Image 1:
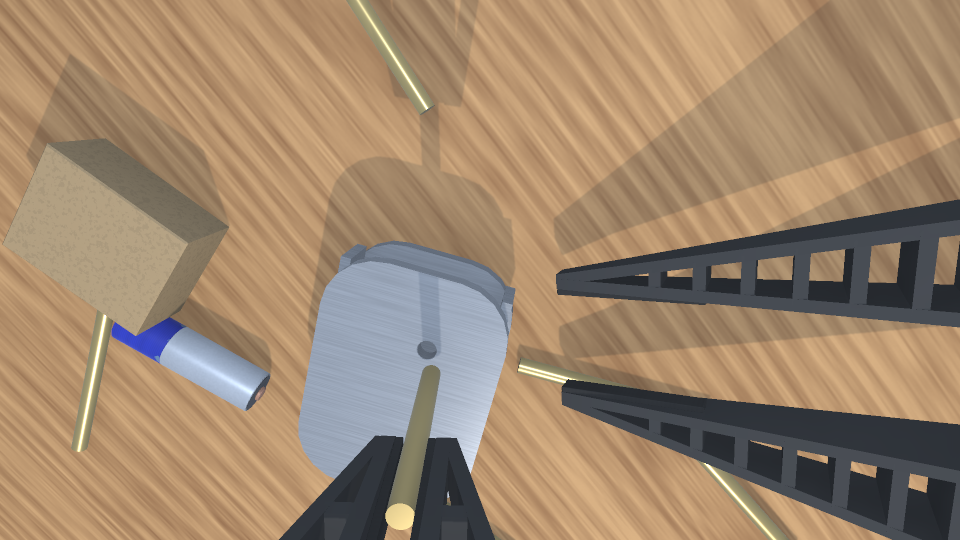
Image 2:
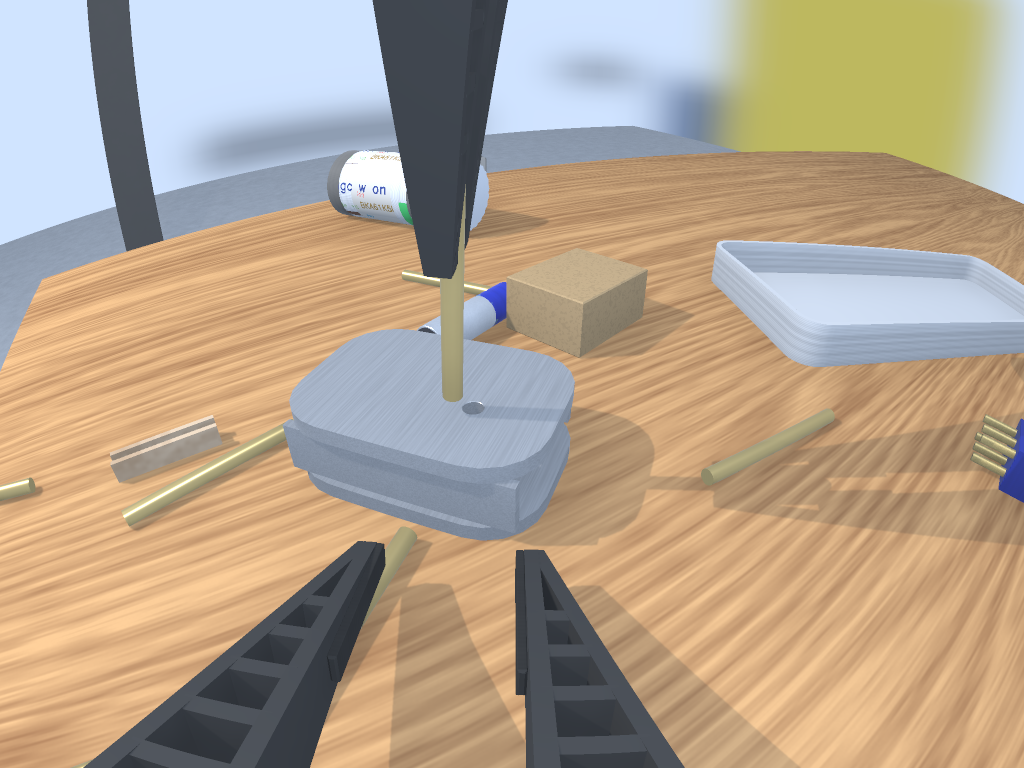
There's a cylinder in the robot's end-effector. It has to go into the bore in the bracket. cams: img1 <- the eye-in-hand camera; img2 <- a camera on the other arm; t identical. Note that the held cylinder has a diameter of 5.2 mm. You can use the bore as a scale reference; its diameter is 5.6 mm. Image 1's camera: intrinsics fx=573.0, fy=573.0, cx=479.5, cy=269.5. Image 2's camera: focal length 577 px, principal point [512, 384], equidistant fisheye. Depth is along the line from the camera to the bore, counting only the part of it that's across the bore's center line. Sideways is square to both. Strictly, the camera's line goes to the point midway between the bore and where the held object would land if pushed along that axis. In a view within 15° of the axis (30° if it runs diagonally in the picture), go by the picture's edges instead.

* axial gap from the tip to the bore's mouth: 5.1 mm
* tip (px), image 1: [431, 373]
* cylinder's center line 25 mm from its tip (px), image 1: [422, 415]
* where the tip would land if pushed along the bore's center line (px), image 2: [453, 411]
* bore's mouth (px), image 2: [473, 407]
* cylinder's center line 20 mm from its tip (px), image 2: [452, 328]
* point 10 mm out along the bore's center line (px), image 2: [471, 374]
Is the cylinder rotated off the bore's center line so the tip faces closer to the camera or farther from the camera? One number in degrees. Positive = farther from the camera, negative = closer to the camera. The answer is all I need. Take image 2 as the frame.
7
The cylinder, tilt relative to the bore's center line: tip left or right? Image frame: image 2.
left
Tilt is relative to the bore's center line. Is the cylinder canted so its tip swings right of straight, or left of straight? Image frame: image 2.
Left
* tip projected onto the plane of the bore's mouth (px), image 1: [434, 365]
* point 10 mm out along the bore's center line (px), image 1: [419, 365]
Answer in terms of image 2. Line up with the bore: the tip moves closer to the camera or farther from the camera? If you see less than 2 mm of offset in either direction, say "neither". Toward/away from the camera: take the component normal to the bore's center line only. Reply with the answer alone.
neither
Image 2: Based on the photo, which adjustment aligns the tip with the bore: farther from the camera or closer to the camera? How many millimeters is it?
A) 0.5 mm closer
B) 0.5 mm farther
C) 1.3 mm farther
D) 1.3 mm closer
C
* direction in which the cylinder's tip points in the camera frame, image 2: [-0.06, 0.77, 0.64]
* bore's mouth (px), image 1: [426, 350]
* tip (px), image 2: [452, 395]
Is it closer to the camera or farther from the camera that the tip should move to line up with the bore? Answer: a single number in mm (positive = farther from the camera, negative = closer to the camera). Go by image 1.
-3.3
